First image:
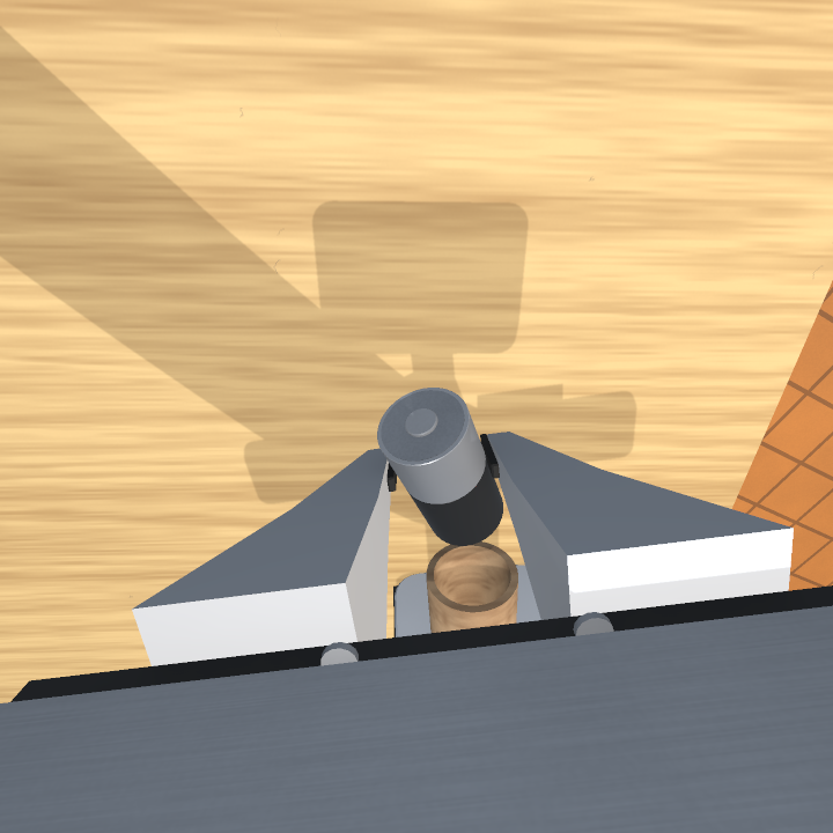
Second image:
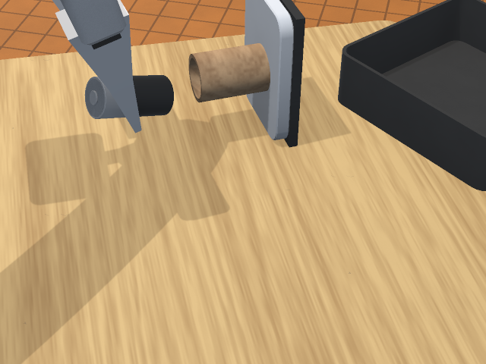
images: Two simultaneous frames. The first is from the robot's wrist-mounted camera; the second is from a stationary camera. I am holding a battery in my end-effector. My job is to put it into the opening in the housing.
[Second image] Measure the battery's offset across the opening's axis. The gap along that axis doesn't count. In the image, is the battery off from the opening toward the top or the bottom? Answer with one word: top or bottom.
bottom

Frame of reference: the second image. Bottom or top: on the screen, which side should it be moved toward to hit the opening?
top

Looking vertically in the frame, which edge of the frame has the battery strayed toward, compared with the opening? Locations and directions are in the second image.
The bottom edge

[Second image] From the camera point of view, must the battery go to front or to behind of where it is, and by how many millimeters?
To front, 4 mm

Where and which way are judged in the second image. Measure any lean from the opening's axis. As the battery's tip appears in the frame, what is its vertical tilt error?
Tip tilted down

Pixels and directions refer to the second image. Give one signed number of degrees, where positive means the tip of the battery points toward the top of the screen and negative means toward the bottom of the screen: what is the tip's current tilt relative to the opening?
-6

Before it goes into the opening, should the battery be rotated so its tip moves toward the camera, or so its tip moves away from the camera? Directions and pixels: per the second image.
It should be rotated so its tip moves toward the camera.
